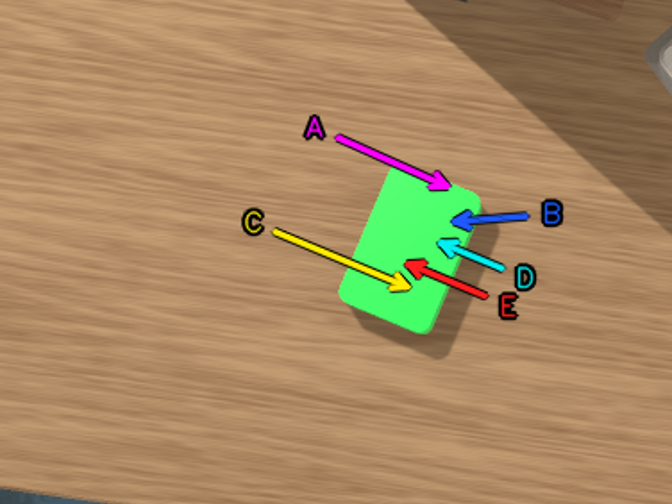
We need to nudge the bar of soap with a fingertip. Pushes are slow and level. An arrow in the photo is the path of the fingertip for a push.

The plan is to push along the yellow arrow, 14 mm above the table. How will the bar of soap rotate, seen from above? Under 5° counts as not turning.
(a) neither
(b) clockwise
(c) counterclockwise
c
